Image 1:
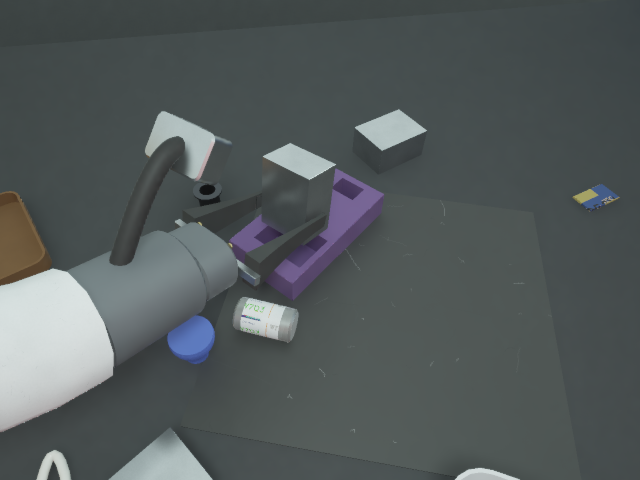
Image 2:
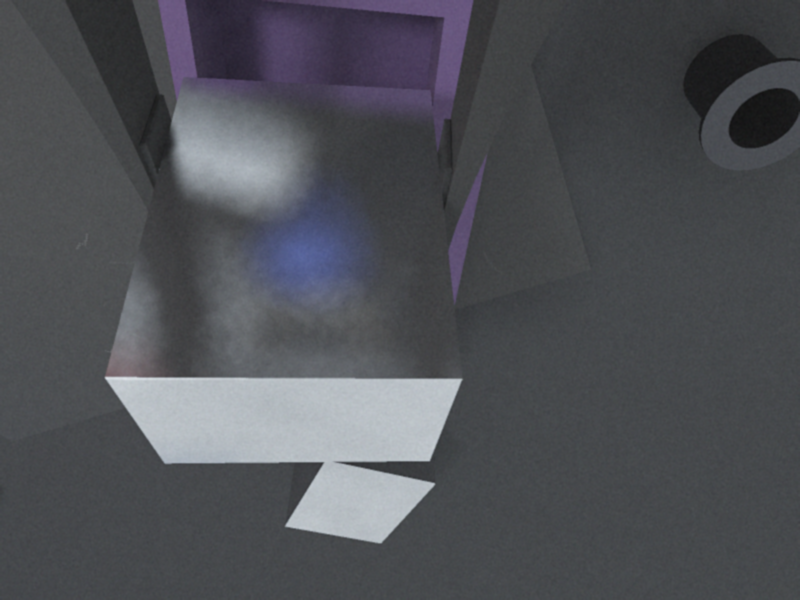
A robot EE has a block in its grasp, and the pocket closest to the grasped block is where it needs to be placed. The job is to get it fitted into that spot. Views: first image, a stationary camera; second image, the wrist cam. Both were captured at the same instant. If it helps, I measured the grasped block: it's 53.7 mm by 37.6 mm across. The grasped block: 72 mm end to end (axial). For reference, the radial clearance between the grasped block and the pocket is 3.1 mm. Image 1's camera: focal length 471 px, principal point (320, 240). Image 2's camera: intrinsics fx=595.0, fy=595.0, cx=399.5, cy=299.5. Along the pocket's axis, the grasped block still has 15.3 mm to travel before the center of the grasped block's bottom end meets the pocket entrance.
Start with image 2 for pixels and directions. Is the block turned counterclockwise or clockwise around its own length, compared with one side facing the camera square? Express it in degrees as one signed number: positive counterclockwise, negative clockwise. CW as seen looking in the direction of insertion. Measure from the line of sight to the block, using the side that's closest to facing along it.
4
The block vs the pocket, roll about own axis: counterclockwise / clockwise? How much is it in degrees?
0°
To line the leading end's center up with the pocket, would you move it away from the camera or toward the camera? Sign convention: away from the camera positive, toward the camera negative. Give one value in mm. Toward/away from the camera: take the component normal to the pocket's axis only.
-6
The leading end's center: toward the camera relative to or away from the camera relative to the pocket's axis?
Away
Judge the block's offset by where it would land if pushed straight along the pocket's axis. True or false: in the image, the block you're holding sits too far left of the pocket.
False
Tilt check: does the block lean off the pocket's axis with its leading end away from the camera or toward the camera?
Toward
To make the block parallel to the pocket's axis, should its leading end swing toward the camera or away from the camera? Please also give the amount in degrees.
10° away
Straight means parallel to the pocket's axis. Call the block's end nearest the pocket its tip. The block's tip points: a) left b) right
a
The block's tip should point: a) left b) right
b
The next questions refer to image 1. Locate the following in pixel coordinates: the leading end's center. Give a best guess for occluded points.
(294, 225)
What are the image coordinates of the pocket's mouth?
(290, 239)
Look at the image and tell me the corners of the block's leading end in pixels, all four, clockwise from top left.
(261, 221), (286, 206), (327, 228), (303, 245)
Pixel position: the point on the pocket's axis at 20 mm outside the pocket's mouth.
(290, 225)
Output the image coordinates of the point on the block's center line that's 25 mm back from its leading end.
(296, 204)
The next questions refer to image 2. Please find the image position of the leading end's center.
(312, 149)
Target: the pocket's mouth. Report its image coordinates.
(316, 95)
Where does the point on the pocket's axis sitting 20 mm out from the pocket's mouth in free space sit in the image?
(307, 135)
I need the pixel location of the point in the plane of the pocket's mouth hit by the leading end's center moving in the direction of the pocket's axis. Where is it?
(318, 118)
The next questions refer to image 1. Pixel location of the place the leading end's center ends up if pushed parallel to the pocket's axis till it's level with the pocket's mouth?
(294, 235)
